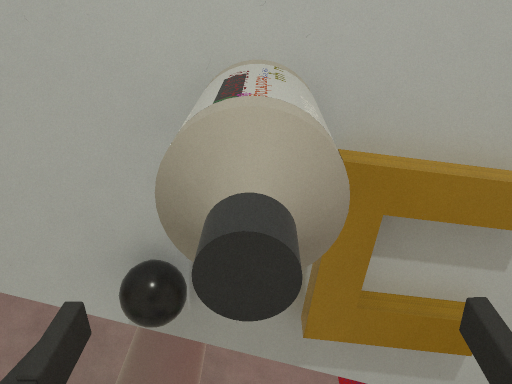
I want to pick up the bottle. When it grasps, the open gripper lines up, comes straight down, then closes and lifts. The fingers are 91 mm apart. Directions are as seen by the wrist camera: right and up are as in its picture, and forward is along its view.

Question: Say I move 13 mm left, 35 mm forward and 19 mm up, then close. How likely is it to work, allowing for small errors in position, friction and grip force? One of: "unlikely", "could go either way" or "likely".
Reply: likely

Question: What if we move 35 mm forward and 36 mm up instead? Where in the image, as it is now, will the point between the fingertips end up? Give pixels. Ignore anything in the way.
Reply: (268, 173)

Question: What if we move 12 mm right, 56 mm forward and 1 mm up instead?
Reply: (298, 269)

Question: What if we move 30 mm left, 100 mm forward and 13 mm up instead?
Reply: (201, 227)

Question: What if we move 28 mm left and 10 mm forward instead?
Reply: (166, 304)

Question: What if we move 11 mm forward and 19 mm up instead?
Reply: (270, 233)

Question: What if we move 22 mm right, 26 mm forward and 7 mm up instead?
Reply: (340, 268)
